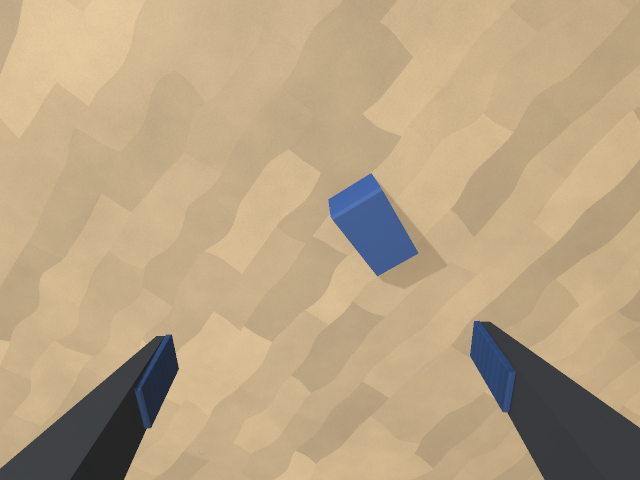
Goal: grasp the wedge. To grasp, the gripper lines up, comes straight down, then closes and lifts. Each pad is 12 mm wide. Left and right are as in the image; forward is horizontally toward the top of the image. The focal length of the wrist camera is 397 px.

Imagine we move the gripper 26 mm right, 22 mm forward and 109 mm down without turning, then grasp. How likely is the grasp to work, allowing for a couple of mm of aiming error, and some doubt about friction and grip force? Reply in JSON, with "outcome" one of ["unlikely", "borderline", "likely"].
{"outcome": "unlikely"}

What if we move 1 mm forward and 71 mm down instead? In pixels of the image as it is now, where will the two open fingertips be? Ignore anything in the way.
(227, 249) and (411, 241)

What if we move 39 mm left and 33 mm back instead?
(61, 444) and (328, 432)

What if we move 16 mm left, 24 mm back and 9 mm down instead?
(145, 397) and (401, 386)

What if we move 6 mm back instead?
(178, 367) and (468, 354)

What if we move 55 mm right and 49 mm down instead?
(358, 272) and (565, 263)

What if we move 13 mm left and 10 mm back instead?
(134, 381) and (420, 368)
